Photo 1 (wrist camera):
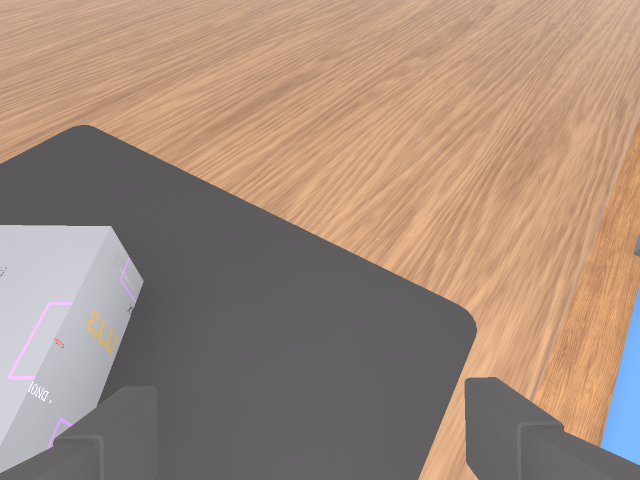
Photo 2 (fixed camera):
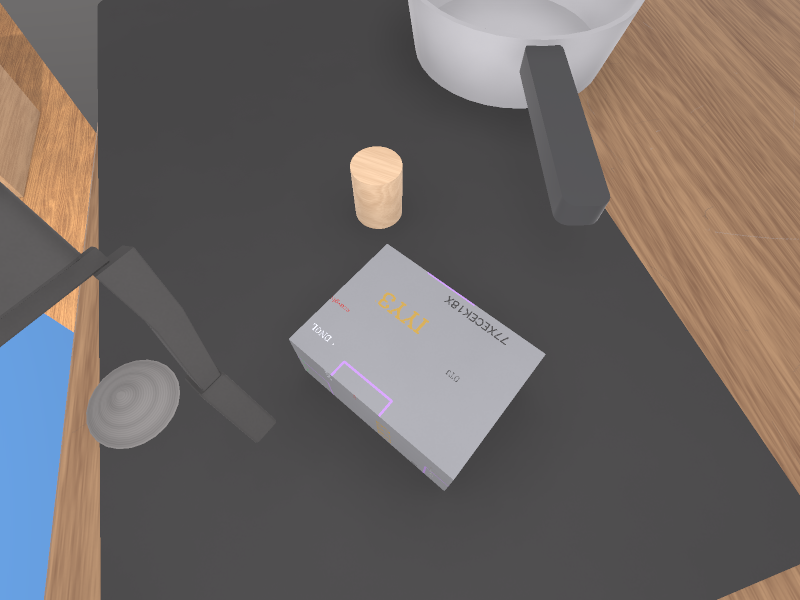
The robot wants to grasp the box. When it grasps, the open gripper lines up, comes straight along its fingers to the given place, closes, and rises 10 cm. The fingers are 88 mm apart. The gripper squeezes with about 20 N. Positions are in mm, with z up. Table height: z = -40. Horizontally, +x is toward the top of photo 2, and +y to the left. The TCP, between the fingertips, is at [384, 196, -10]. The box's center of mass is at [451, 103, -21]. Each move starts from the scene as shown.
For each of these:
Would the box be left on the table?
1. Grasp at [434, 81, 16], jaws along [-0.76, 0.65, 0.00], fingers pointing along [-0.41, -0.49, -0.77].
Yes
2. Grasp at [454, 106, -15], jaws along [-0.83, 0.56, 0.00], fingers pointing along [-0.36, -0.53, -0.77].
No
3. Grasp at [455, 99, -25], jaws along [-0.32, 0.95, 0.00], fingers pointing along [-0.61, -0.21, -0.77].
Yes
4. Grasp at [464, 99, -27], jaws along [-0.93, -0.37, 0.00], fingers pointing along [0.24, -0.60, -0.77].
Yes
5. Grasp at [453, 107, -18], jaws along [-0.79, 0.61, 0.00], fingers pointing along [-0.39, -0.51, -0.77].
No
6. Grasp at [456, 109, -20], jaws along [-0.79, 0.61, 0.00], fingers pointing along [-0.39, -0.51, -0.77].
No
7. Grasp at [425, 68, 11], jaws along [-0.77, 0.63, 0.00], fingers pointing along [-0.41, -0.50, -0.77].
Yes
